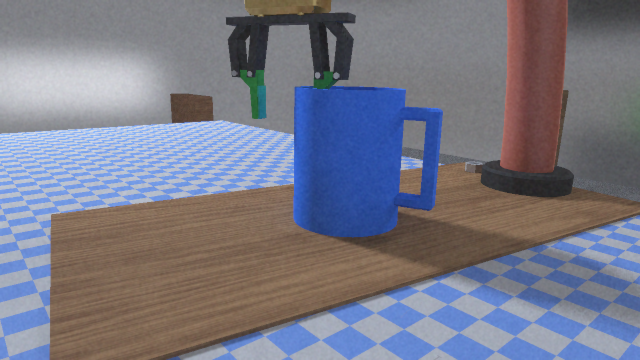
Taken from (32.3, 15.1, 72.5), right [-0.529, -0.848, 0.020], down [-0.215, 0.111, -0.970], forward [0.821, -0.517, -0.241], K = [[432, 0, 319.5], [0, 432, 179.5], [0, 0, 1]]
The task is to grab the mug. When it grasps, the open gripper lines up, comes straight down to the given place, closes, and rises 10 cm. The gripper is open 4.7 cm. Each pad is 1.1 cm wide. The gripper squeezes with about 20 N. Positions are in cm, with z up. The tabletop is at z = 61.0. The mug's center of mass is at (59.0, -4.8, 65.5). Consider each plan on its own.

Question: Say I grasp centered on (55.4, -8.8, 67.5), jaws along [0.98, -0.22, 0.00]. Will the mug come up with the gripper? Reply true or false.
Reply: false

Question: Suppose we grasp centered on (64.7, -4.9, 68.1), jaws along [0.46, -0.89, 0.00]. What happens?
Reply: A finger hits the mug on the way in.

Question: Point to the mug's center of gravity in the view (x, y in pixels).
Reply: (354, 165)

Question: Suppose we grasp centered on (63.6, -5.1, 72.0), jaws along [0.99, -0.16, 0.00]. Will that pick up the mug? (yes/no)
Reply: no

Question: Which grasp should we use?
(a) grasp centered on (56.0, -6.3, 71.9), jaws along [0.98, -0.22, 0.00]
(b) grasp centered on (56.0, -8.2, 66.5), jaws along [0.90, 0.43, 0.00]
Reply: (b)
